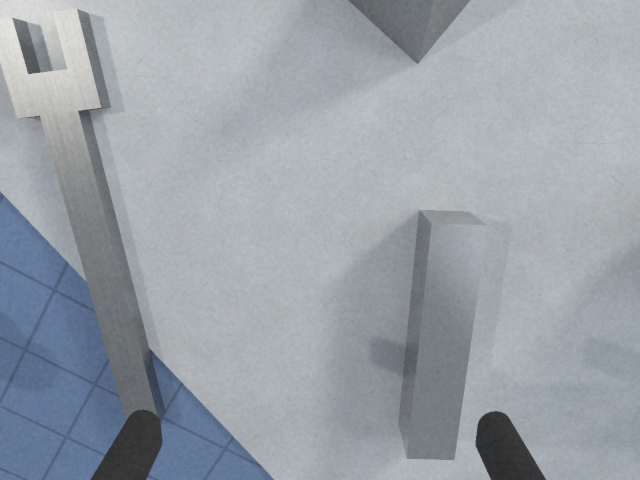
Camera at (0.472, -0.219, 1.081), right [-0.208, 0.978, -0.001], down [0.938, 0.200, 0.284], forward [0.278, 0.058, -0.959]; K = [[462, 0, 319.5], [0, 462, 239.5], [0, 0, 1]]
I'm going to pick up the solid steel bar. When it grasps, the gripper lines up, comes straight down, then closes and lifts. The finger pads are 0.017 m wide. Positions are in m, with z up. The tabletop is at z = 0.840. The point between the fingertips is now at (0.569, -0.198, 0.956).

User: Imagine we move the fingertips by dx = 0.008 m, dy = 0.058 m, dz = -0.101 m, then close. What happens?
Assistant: It's held firmly, and lifts cleanly.
